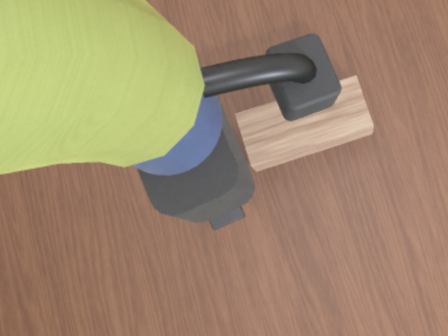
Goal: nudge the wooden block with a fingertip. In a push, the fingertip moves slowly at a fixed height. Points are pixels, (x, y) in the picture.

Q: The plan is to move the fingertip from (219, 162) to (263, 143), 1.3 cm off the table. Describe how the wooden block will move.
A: It slides along with almost no turn.
